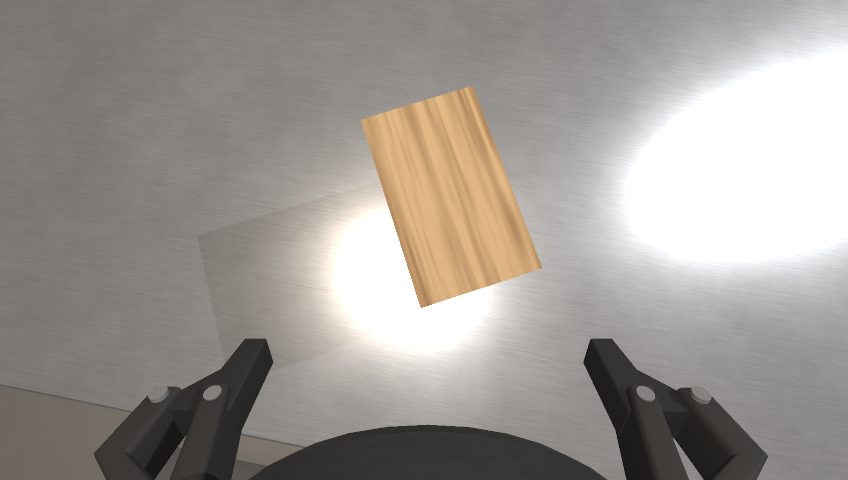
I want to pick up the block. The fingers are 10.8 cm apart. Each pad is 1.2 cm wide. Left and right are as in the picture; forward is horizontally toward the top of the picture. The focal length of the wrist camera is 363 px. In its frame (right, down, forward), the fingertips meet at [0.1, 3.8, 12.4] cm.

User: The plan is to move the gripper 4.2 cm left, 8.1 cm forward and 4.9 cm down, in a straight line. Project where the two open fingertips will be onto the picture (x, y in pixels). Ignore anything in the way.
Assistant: [241, 174] and [451, 174]

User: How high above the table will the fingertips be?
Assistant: 7.3 cm

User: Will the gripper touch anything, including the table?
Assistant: Yes.

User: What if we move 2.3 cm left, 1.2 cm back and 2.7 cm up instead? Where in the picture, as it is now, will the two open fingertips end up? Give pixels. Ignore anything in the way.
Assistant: [138, 409] and [547, 410]

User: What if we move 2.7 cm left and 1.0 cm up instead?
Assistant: [169, 355] and [512, 355]
